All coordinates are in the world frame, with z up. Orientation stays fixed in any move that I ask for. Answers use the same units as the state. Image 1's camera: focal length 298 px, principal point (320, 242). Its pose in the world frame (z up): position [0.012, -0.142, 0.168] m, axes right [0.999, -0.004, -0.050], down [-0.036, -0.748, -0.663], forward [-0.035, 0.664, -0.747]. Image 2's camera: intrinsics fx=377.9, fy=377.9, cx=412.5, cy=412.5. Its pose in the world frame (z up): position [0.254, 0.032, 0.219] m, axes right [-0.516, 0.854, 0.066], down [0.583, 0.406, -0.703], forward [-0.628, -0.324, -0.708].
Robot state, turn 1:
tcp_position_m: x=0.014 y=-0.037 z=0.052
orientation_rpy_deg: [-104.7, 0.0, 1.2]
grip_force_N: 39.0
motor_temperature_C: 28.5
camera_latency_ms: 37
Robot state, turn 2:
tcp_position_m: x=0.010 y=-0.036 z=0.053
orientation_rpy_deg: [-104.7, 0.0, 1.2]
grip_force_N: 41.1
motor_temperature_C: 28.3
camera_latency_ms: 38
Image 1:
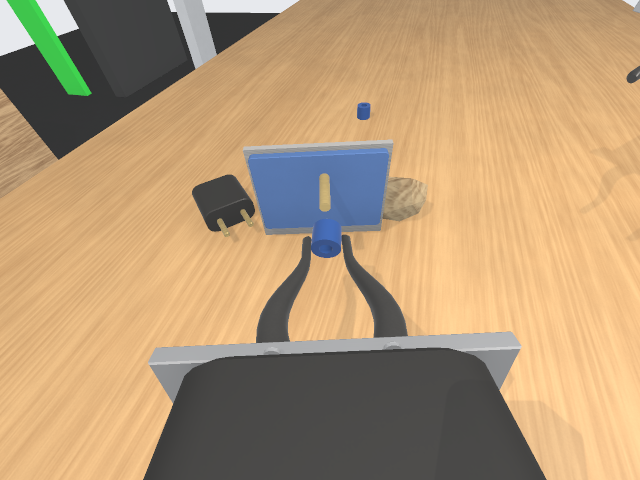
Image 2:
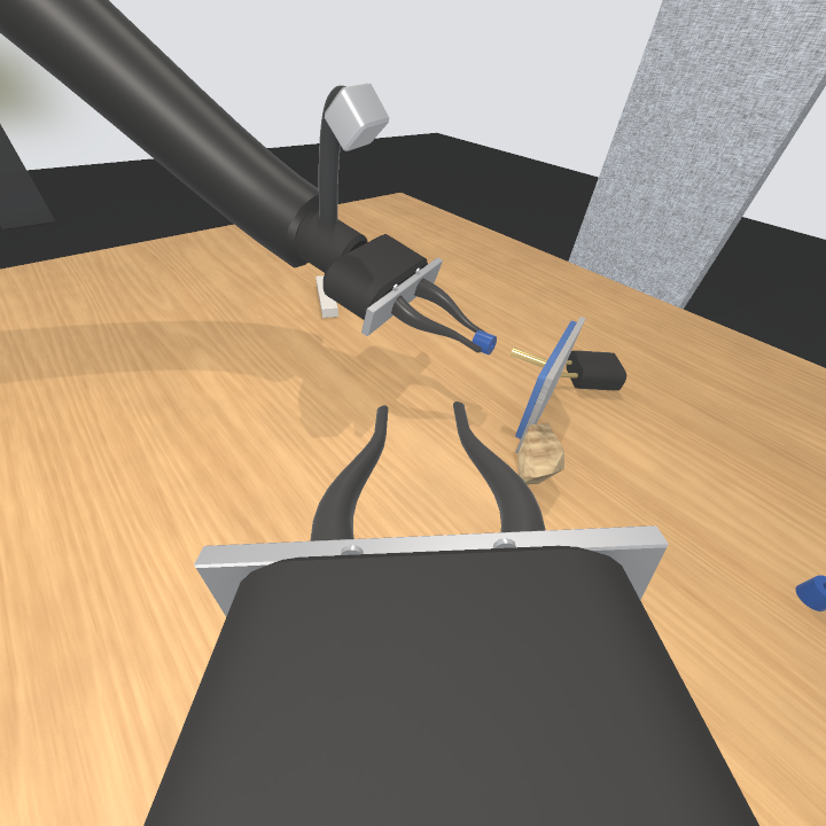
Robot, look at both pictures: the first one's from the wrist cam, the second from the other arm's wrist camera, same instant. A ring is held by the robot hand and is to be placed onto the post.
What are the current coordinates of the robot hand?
x=0.010 y=-0.036 z=0.053
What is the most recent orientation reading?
[-104.7, 0.0, 1.2]
